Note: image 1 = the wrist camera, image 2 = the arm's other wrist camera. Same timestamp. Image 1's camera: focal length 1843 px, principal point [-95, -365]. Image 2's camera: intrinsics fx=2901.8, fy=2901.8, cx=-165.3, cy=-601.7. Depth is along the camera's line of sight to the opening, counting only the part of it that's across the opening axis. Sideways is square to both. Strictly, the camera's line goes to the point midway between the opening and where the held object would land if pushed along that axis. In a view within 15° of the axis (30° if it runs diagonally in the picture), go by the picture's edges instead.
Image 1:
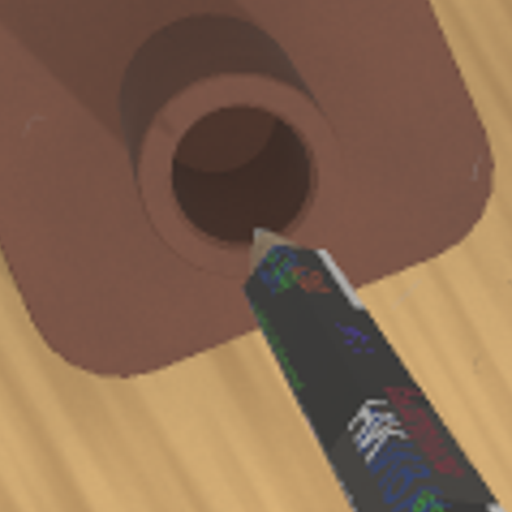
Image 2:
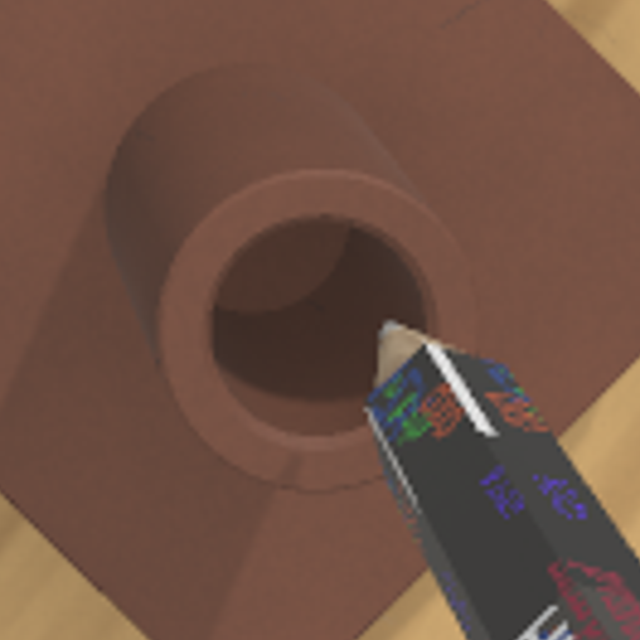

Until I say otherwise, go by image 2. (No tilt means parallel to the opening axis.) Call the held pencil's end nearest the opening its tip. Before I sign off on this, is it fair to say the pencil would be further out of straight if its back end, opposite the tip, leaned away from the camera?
No
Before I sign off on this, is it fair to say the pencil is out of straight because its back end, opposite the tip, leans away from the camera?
No
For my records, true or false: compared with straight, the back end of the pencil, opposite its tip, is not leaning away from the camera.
True
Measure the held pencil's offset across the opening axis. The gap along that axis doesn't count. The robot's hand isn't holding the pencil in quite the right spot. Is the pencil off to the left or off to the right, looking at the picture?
It's off to the right.
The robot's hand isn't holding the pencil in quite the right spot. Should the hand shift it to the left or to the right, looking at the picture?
It should shift it to the left.
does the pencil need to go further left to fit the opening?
yes
